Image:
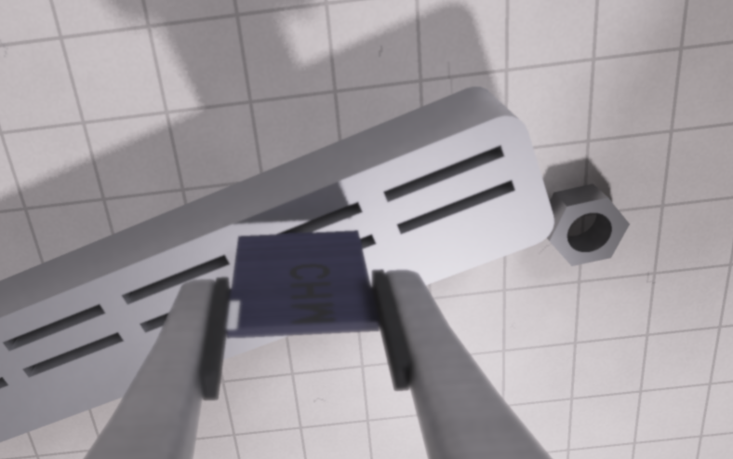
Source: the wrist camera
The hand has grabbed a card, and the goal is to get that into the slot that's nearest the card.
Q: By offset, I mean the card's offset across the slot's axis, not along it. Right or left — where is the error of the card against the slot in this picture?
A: Left
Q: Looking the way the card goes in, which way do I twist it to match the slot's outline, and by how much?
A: Counterclockwise, 21°
